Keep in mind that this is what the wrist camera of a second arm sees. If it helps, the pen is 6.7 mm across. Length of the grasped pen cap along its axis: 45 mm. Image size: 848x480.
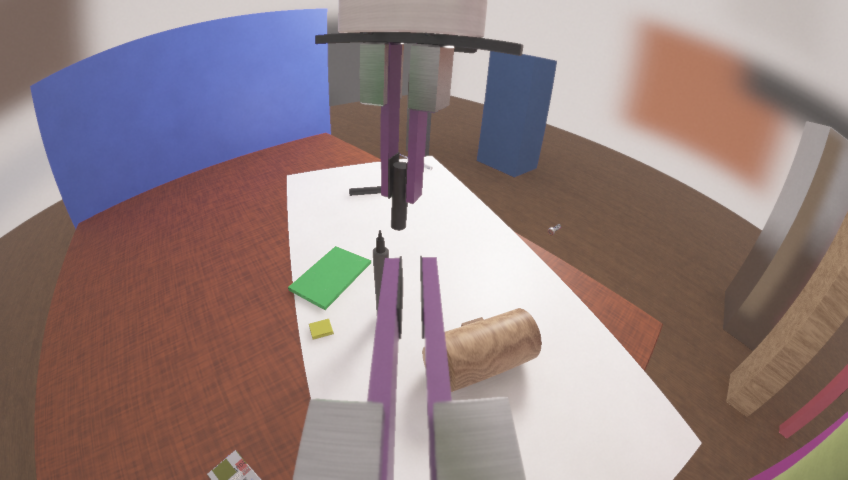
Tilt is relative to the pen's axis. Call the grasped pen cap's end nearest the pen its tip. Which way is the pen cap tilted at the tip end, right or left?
Left
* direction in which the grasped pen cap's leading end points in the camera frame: [-0.09, 0.79, 0.61]
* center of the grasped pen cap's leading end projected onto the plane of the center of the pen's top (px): [398, 230]
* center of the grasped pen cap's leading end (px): [398, 226]

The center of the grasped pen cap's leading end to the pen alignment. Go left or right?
left

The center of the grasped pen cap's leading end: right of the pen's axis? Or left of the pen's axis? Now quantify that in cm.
1.2 cm right

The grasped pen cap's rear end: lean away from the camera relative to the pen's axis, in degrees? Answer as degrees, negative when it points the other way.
-1

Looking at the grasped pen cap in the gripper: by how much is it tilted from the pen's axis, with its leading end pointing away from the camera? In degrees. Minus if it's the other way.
1
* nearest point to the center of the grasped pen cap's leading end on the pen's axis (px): [379, 227]
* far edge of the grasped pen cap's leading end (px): [398, 221]
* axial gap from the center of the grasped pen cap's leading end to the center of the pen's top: 0.3 cm
